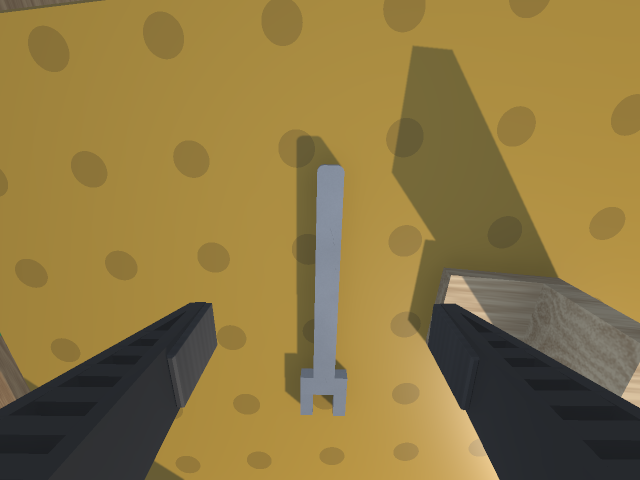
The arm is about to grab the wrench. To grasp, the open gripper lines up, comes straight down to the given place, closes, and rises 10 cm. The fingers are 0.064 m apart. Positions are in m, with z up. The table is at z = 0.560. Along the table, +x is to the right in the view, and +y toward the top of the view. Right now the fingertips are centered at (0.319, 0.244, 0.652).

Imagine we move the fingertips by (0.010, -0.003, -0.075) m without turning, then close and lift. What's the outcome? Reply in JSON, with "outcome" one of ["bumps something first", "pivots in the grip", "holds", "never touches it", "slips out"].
{"outcome": "never touches it"}
